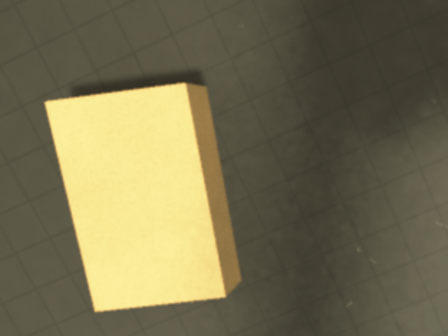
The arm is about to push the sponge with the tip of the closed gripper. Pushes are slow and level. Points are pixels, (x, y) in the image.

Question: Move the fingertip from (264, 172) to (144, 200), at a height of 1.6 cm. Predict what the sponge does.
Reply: It slides along with almost no turn.
